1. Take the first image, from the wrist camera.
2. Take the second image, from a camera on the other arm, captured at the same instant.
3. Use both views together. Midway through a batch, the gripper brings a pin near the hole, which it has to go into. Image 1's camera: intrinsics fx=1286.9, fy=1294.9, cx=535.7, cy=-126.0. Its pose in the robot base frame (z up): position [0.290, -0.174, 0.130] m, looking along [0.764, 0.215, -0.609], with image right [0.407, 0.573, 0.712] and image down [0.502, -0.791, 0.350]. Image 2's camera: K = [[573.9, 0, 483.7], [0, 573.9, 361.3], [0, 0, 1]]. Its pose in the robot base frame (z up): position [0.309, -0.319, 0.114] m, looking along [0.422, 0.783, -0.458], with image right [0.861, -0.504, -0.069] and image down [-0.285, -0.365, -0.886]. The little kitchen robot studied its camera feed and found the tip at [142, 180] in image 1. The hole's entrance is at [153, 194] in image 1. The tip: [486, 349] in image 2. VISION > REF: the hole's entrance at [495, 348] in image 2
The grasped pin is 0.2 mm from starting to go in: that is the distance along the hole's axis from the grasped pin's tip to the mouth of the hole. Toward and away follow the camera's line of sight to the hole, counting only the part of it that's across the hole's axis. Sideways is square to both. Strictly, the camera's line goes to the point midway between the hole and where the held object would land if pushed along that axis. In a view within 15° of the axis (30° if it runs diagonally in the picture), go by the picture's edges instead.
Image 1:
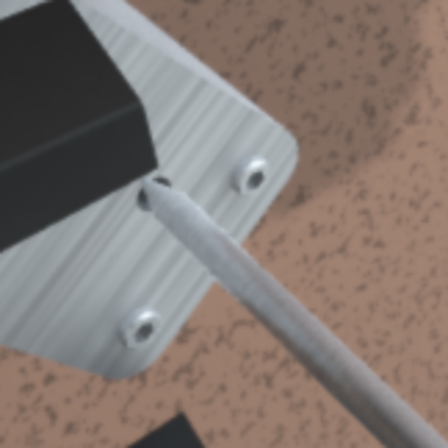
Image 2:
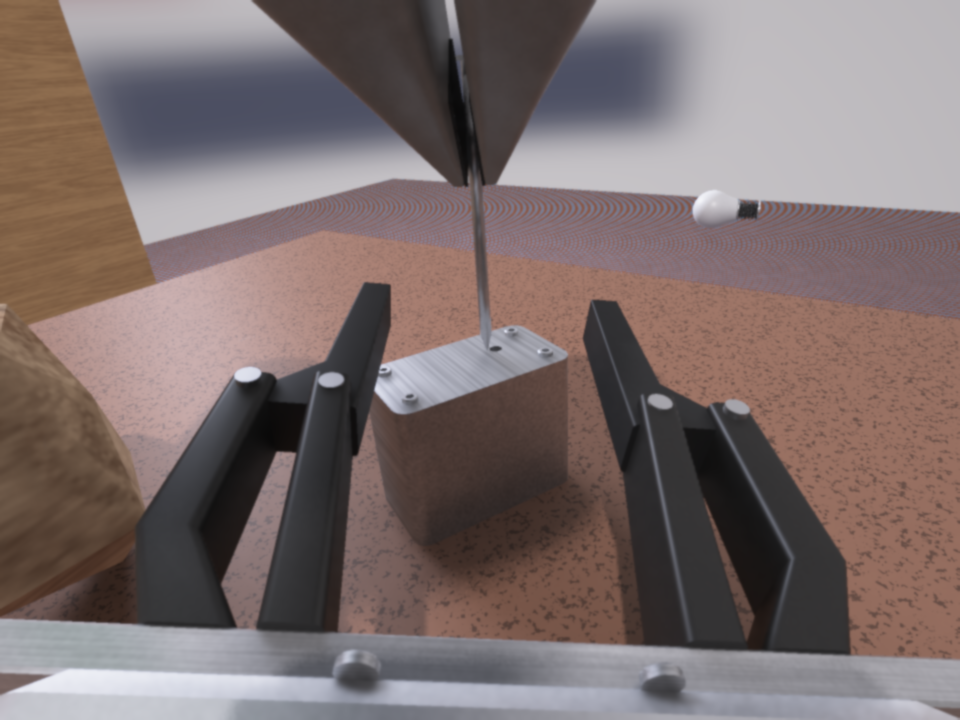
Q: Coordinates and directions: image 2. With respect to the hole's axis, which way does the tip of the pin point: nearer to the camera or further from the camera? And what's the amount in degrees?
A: 0°
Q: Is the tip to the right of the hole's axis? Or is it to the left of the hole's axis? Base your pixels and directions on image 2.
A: Left
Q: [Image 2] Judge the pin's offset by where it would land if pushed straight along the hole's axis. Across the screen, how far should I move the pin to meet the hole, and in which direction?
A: 2.5 mm to the right
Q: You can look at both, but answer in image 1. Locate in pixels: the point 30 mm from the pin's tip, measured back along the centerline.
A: [345, 376]
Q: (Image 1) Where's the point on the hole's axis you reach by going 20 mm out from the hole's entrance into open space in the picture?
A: [280, 315]
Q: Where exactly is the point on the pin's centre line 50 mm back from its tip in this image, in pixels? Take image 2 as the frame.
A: [474, 165]
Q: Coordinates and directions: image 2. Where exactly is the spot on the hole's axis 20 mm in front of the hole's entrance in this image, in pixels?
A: [491, 281]
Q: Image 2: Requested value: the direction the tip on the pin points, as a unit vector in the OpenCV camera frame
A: [0.06, 0.88, 0.46]
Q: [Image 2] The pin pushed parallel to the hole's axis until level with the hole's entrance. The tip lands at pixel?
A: [487, 350]
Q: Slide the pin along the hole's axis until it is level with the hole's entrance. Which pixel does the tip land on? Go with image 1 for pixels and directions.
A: [141, 179]
